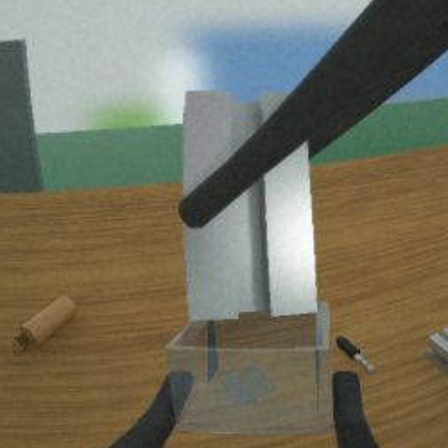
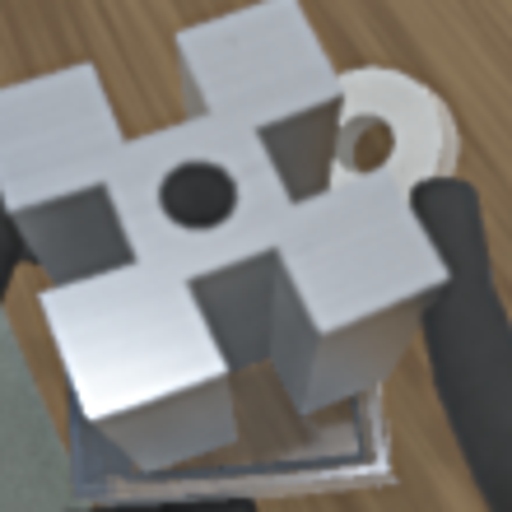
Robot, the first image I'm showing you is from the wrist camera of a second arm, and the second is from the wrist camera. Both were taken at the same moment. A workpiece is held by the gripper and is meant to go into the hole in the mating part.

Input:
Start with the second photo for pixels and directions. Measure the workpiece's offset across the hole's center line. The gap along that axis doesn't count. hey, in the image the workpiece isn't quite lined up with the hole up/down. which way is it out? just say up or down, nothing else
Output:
up

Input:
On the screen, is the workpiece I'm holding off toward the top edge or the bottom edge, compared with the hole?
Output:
top

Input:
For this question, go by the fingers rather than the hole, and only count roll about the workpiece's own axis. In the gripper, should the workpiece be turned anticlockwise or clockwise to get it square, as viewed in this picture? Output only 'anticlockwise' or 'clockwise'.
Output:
clockwise

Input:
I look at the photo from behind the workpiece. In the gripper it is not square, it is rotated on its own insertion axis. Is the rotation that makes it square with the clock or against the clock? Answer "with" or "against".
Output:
with

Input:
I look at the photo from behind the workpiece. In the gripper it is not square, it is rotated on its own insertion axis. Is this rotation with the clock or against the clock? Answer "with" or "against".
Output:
against

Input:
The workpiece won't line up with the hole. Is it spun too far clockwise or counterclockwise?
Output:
It's spun 18.2° too far counterclockwise.

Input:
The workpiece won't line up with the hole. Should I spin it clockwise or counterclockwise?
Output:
Spin it 18.2° clockwise.

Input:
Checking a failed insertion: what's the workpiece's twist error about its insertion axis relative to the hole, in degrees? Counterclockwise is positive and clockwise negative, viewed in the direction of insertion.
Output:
18.2°

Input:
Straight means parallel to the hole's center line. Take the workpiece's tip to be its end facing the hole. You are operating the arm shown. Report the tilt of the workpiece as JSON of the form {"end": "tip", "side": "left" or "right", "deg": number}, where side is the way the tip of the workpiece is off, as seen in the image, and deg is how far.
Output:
{"end": "tip", "side": "left", "deg": 7.1}

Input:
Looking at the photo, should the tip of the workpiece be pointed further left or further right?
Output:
It should be pointed further right.
